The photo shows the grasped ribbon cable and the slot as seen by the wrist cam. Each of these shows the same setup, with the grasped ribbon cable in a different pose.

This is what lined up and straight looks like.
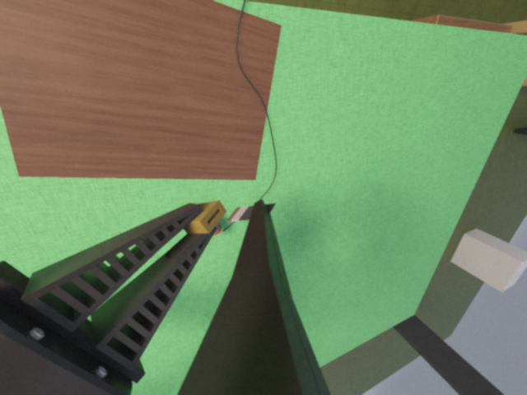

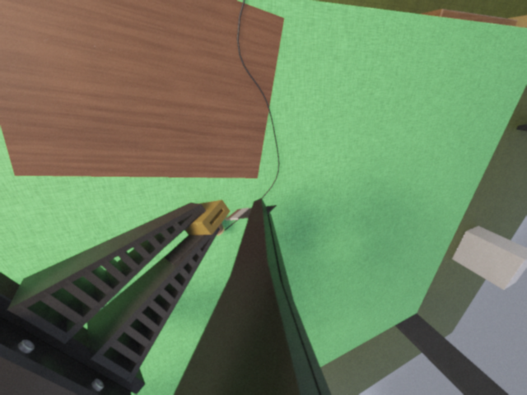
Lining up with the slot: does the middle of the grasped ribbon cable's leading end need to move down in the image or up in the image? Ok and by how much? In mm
0.4 mm down
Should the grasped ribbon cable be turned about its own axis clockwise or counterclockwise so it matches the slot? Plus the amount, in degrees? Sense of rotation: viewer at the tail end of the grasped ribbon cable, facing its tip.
12° counterclockwise
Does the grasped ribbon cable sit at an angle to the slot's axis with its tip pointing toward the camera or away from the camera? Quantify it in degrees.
0°
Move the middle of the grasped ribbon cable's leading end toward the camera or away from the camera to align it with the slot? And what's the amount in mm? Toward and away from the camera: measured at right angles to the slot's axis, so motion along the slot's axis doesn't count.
4.2 mm toward
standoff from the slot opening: 8.6 mm

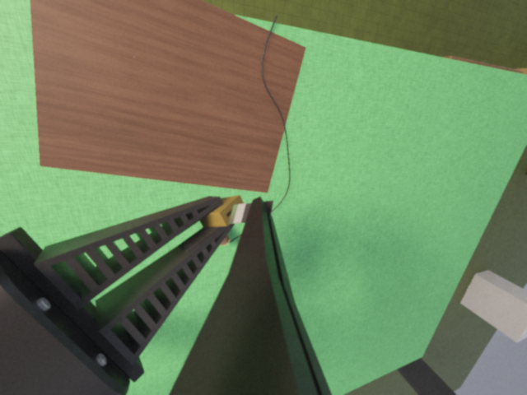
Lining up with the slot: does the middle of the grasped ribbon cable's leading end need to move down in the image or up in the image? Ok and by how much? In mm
2.4 mm up
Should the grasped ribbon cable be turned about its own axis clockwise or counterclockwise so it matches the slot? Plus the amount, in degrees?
32° clockwise
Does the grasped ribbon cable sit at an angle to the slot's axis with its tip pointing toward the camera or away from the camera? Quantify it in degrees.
1° toward
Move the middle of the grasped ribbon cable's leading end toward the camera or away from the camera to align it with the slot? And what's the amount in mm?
5.1 mm away
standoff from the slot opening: 3.2 mm

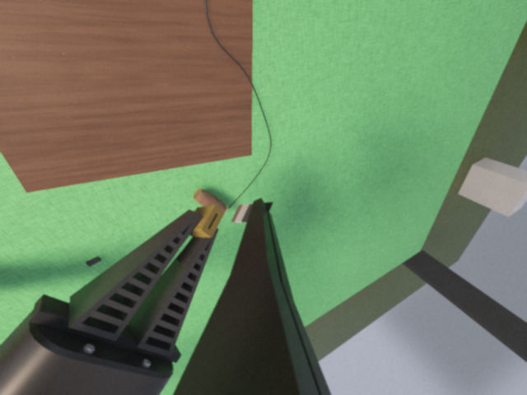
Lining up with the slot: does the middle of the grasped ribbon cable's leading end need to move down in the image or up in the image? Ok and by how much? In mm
3.6 mm down
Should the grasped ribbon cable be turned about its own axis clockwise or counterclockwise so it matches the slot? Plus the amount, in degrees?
3° clockwise
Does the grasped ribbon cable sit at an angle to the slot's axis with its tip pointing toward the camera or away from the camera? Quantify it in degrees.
6° away
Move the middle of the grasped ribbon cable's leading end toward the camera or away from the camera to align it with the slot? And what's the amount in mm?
3.2 mm away
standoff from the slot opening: 26.5 mm

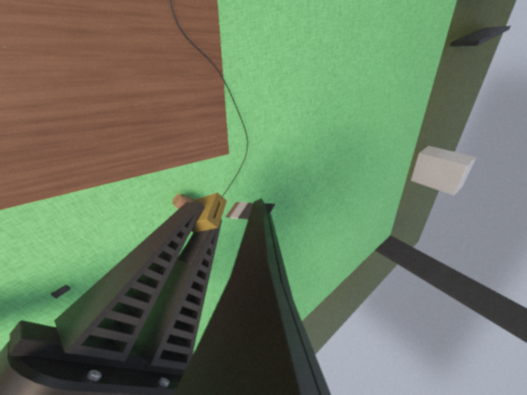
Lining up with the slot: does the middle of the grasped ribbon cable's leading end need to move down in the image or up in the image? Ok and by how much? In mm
2.1 mm up
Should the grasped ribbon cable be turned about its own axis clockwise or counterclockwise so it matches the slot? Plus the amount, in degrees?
10° counterclockwise
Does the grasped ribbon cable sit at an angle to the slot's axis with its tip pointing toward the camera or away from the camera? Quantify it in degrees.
6° away
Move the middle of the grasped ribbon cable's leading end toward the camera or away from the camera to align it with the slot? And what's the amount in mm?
1.3 mm away
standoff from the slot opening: 11.8 mm

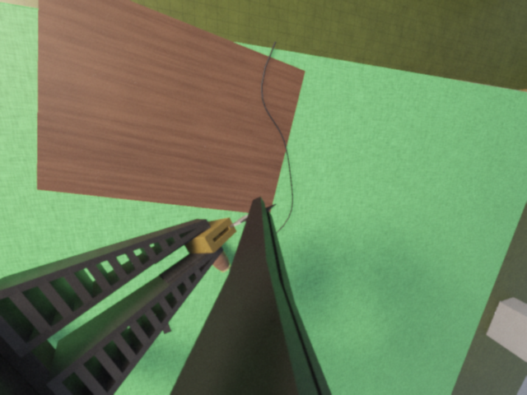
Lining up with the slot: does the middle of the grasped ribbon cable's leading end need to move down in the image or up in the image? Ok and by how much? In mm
5.8 mm down
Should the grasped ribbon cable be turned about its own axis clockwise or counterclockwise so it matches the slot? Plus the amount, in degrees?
3° counterclockwise
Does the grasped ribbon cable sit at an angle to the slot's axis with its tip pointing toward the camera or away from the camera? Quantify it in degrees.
4° away
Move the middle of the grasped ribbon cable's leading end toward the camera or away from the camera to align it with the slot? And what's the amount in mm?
11.8 mm toward
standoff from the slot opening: 0.3 mm
